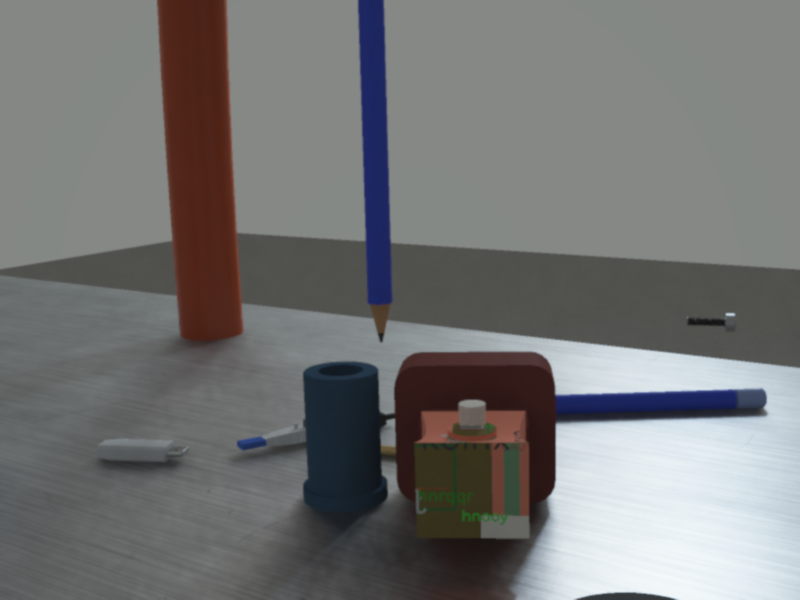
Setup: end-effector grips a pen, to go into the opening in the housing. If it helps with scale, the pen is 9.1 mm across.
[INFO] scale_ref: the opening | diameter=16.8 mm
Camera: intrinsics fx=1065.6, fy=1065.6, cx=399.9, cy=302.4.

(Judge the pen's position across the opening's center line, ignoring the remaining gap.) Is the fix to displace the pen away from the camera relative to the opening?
No
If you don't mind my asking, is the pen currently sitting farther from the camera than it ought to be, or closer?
farther
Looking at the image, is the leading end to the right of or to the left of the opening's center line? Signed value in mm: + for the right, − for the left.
15.3
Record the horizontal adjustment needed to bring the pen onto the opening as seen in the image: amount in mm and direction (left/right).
15.3 mm left
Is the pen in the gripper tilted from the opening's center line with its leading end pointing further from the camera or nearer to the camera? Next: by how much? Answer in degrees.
0°
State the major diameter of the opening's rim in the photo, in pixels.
45 px
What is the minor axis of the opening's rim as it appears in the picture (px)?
11 px
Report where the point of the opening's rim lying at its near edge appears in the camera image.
(340, 376)
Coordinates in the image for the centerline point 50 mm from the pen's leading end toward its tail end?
(377, 207)
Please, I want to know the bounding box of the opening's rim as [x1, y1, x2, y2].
[318, 364, 363, 376]
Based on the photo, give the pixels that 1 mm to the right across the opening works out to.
2.7
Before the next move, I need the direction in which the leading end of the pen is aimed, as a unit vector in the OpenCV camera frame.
[0.03, 0.98, 0.19]
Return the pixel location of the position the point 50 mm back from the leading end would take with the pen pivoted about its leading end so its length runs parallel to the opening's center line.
(376, 207)
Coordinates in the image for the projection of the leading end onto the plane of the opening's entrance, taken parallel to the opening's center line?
(382, 366)
